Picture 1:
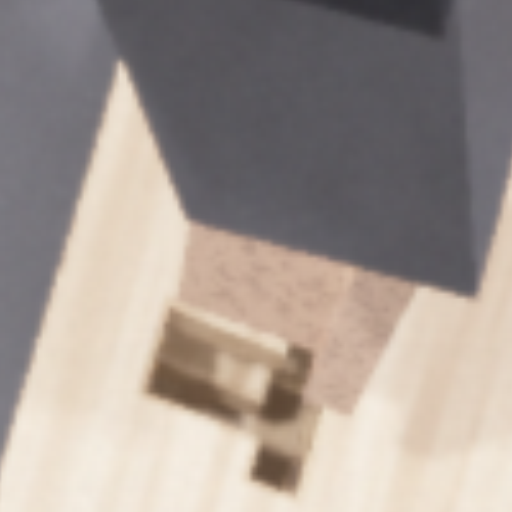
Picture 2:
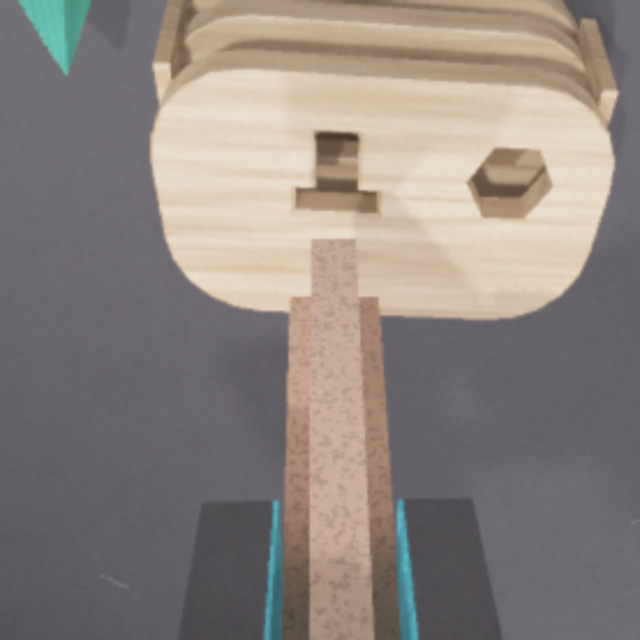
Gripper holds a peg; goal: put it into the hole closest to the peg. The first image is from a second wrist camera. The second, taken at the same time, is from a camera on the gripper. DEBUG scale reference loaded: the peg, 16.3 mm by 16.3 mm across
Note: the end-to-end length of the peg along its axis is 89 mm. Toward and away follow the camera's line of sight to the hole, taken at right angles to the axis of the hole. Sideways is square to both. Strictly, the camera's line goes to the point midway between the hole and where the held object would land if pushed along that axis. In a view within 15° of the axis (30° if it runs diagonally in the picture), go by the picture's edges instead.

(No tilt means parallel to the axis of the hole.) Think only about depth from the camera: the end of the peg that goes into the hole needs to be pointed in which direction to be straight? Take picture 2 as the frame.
Toward the camera
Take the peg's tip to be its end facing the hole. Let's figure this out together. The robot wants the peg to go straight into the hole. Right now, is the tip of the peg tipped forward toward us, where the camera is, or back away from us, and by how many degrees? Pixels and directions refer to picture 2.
Back away from us, 1.5 degrees.
